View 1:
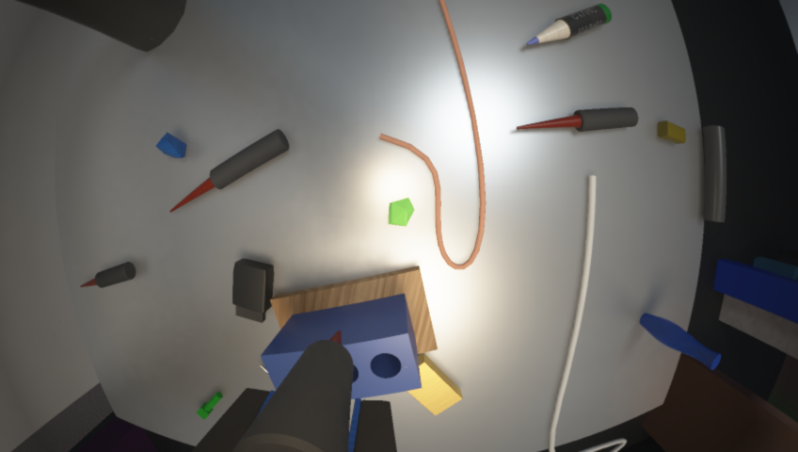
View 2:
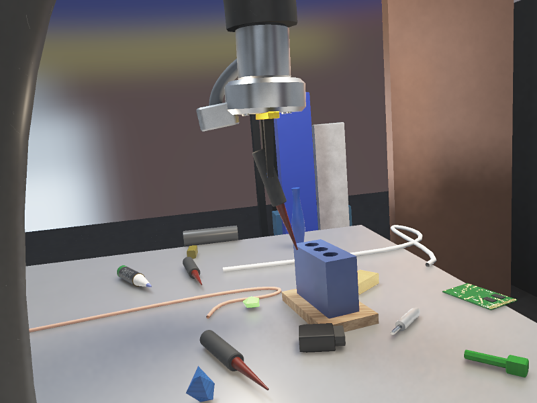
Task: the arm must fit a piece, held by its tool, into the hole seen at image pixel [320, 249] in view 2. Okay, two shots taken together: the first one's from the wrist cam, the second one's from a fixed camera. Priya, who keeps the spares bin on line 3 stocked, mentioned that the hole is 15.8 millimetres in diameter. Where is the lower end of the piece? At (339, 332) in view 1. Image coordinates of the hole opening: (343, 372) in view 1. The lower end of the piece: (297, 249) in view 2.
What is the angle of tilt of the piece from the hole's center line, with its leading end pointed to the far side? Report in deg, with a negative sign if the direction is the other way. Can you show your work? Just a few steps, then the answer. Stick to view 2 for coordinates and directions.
If it were straight, the piece would be seen about 74° from end-on
It's seen about 78° from end-on
Its back end leans 78 - 74 = 4° to the far side, so its leading end points to the near side
So: -4
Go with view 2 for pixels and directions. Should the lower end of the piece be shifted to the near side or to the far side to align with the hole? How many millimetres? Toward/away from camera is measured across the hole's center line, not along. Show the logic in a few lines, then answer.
View 2: leading end at (297, 249), hole at (320, 249)
View 1: leading end at (339, 332), hole at (343, 372)
Let g be the gap along the axis, d the offset away from view 2's camera, and s the offset to the right in view 2
s ≈ -24.8 mm
In view 2 it looks 0.7 mm out along the axis: 0.96 g + 0.28 d + 0.01 s = 0.7
In view 1 it looks -7.2 mm across the axis (right is positive): 1.0 d + 0.1 s = -7.2
Solving: g = 2.4 mm, d = -4.7 mm
So: 4.7 mm to the far side
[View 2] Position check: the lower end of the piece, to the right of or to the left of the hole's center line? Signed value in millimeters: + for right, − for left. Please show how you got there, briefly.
Leading end at (297, 249), hole at (320, 249)
Gap along the axis ≈ 2.3 mm
Pushed straight in, it lands at (297, 251)
Its miss has a component of 23.4 px left
Scale that way ≈ 0.94 px/mm
Offset = 23.4 / 0.94 = 24.9 mm
So: -24.9
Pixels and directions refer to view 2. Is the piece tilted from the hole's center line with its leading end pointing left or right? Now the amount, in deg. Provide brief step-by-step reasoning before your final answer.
Leading end at (297, 249)
50 mm back along its center line: (280, 206)
If it were straight, that would be at (293, 203)
The difference has a component of 13.7 px left
At about 0.96 px/mm, that's 13.7 / 0.96 = 14.3 mm
Its back end leans asin(14.3 / 50) = 17° that way, so its leading end points right
So: 17 degrees right
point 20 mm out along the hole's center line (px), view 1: (337, 396)
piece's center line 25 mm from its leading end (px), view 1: (334, 344)
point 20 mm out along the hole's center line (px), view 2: (319, 231)
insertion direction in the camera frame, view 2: [0.08, 0.98, 0.18]
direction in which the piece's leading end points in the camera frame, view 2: [0.36, 0.93, 0.09]
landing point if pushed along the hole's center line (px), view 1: (339, 330)
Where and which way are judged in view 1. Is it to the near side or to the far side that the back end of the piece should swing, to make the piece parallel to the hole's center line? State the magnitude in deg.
17 degrees to the far side
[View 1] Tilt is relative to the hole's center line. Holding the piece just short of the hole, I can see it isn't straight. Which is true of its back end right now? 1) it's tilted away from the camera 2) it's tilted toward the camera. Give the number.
2
